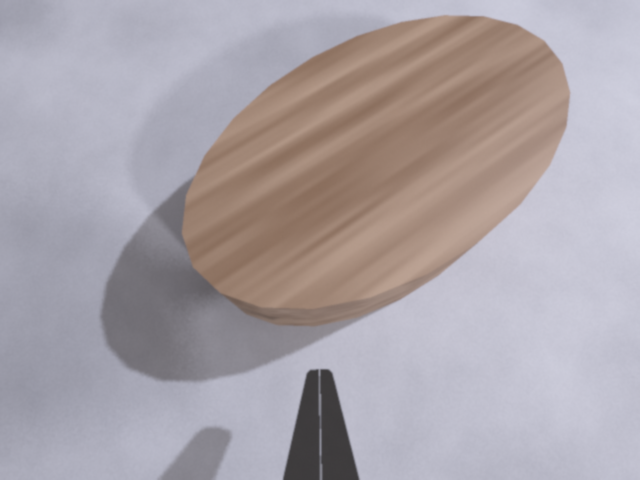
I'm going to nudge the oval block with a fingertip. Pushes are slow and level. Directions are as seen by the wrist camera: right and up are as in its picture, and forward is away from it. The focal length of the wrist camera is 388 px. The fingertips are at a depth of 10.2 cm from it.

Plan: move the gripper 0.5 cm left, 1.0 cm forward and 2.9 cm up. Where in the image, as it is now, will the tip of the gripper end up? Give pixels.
(301, 264)

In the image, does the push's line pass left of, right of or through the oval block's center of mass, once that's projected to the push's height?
Left of it

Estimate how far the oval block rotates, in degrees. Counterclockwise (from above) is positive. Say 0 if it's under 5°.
-7

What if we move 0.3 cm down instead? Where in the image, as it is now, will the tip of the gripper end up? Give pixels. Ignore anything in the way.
(319, 388)
